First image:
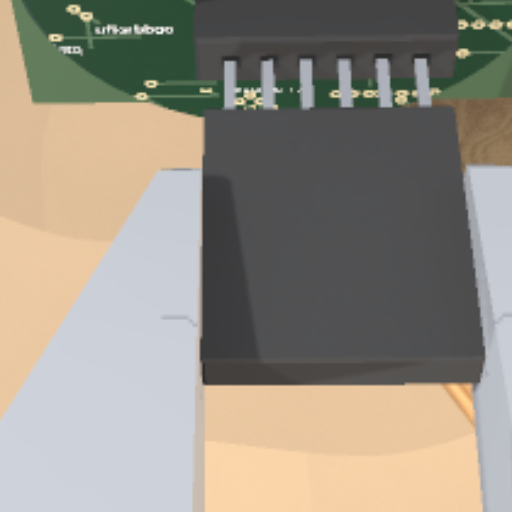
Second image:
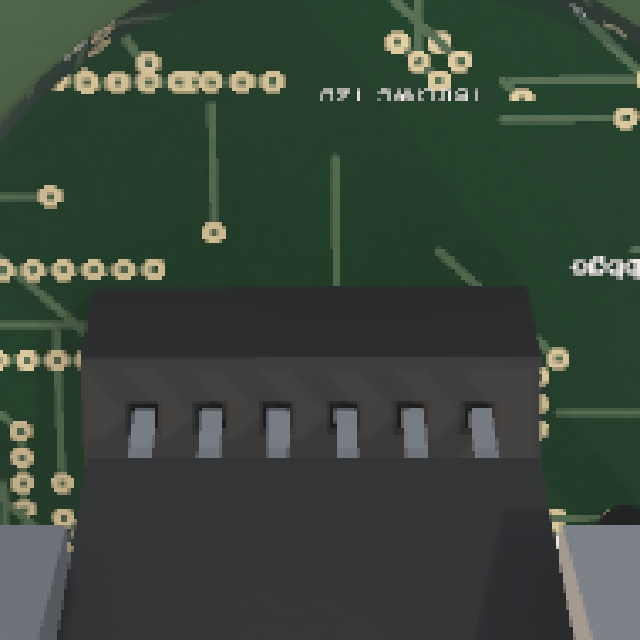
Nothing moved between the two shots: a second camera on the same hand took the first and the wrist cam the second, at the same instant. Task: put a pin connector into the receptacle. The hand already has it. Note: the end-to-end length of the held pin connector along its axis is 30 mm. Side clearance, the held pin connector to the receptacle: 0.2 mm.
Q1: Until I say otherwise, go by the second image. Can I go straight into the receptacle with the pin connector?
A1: Yes. It's lined up and straight, so push it straight in.

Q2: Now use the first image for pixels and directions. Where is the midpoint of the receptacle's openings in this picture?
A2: (325, 60)

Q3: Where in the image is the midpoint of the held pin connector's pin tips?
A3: (324, 63)

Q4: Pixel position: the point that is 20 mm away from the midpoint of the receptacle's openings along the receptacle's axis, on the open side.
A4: (336, 254)

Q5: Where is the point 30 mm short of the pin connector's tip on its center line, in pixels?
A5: (341, 371)

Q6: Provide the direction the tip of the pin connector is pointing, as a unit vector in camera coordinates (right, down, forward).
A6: [0.01, -0.74, 0.67]

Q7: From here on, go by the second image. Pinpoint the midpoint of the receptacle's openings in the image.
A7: (310, 417)

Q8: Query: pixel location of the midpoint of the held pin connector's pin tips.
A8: (312, 417)

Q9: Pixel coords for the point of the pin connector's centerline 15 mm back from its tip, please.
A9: (314, 616)

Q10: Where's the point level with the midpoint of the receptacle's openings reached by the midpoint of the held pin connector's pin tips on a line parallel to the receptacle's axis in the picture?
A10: (312, 415)

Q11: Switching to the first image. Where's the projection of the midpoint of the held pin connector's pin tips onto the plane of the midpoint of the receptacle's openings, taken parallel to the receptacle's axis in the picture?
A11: (324, 61)
